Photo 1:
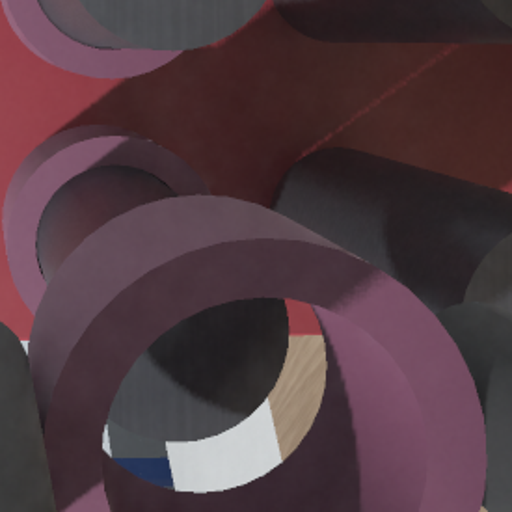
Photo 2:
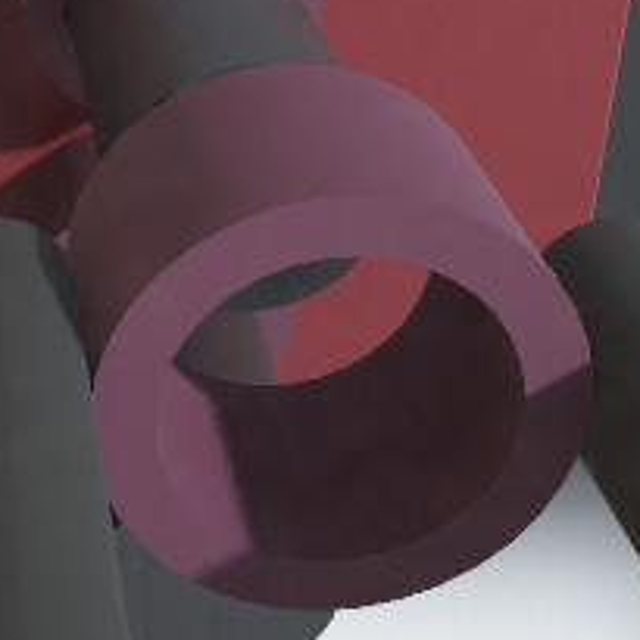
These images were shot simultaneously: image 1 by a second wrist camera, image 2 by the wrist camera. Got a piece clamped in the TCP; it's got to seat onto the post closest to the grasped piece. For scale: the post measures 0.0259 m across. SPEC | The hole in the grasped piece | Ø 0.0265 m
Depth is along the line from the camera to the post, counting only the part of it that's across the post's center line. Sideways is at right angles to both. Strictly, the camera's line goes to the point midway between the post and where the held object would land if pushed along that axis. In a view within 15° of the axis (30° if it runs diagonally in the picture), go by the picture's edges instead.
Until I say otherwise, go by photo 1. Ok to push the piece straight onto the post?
Yes. It's lined up and straight, so slide it straight on.
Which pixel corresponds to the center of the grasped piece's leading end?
[199, 366]
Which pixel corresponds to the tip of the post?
[178, 332]
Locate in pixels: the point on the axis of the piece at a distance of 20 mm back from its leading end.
[257, 448]
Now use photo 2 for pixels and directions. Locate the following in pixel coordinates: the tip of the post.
[249, 192]
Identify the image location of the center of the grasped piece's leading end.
[277, 255]
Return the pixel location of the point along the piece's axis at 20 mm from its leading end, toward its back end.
[333, 398]
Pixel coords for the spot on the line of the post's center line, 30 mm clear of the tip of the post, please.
[326, 389]
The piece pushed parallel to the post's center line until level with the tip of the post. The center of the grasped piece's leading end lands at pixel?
[252, 190]
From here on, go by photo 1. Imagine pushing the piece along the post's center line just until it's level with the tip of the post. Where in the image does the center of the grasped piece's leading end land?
[176, 333]
